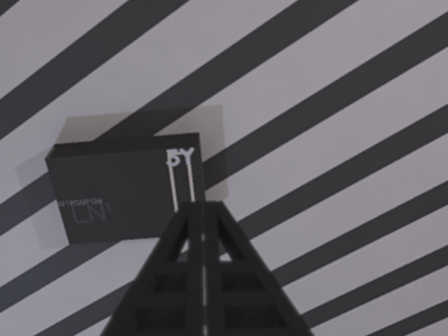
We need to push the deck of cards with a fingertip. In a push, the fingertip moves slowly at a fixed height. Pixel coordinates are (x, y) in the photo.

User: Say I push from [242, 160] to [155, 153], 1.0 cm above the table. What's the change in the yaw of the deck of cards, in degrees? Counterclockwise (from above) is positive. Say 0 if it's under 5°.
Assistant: 22
